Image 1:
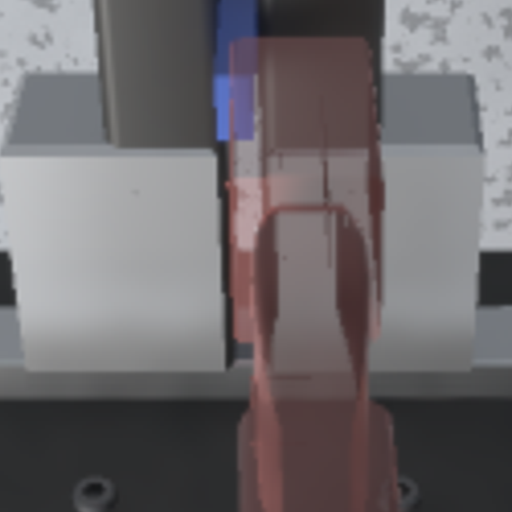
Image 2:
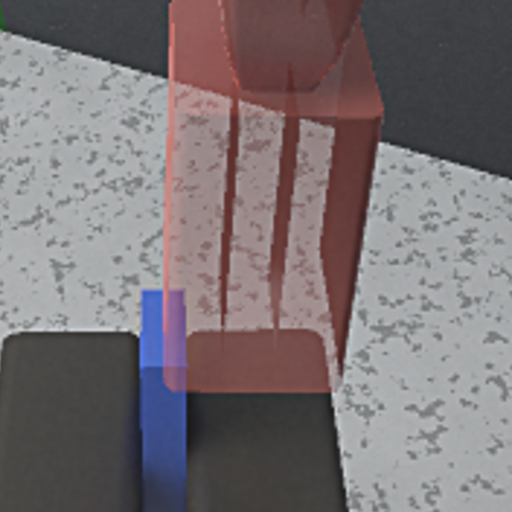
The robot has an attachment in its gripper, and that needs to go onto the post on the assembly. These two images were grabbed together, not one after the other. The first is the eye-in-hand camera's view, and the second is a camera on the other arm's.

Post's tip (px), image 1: [234, 108]
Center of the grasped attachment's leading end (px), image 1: [301, 115]
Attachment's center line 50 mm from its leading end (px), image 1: [315, 463]
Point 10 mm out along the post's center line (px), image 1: [230, 174]
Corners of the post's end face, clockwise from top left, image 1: [214, 76], [251, 76], [253, 140], [217, 140]
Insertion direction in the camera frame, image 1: [-0.01, -0.67, 0.74]
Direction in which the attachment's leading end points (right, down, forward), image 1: [-0.05, -0.57, 0.82]
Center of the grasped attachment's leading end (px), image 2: [246, 313]
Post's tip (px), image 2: [163, 327]
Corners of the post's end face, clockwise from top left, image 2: [140, 289], [185, 289], [186, 366], [140, 367]
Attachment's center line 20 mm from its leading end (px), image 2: [265, 98]
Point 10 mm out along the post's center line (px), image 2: [162, 240]
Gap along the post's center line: 1 mm
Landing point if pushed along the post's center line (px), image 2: [245, 324]
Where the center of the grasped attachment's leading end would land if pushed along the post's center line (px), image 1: [301, 107]
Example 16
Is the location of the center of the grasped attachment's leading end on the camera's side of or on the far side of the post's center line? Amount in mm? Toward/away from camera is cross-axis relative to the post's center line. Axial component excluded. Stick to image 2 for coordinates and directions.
Far side, 1 mm
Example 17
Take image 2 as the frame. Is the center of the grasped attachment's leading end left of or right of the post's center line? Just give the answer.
Right
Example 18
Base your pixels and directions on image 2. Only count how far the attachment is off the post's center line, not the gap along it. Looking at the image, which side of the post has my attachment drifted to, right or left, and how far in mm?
Right, 6 mm
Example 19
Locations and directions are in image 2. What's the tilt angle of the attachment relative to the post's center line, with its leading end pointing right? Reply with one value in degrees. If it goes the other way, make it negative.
-1
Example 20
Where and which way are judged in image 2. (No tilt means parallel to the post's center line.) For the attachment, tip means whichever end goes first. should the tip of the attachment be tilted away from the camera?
yes
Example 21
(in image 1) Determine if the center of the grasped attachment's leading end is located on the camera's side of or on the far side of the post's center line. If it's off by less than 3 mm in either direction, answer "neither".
neither
